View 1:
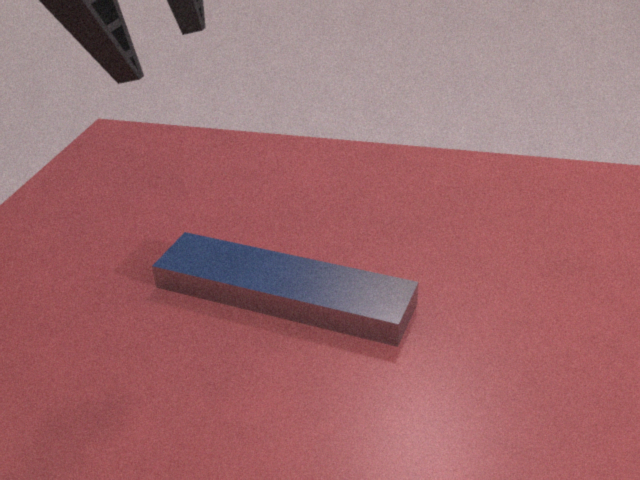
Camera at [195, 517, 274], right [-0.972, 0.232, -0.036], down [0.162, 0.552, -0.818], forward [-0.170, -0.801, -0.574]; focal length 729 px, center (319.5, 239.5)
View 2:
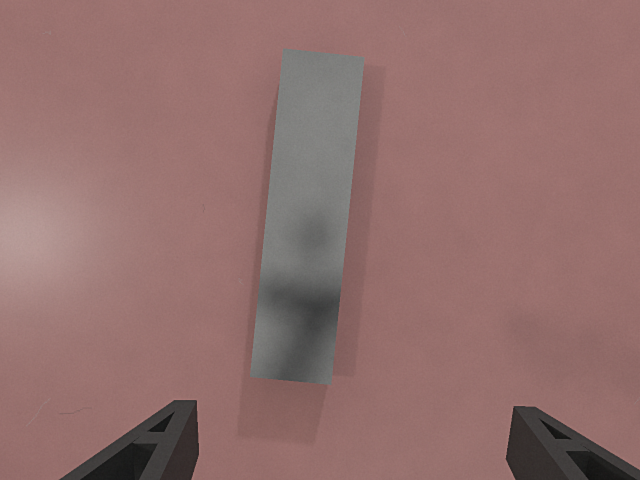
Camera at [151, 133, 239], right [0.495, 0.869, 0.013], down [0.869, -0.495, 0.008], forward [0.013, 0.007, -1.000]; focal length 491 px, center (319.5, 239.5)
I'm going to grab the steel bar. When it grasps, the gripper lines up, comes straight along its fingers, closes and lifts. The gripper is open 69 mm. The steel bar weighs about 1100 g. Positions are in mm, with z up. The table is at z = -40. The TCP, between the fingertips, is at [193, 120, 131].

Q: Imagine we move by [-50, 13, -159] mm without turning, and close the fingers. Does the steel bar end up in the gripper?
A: Yes.
